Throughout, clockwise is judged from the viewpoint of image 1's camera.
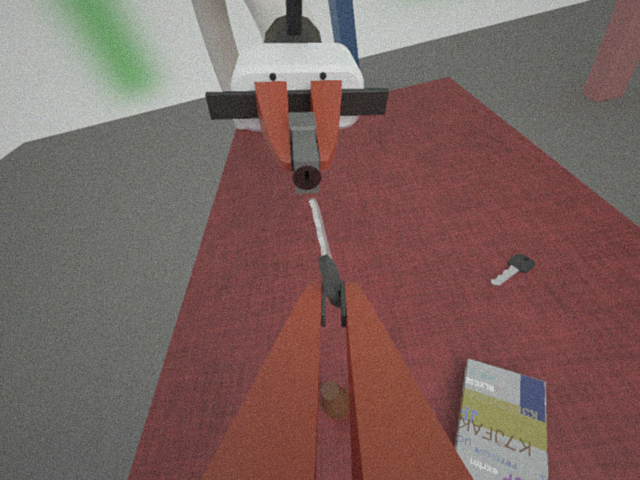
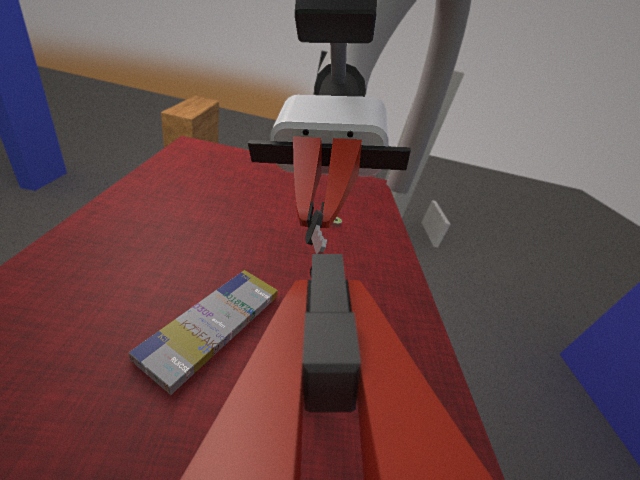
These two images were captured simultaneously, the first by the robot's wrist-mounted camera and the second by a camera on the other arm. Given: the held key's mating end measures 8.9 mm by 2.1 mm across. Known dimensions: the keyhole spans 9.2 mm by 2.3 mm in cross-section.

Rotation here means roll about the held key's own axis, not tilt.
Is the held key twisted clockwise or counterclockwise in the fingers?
Counterclockwise
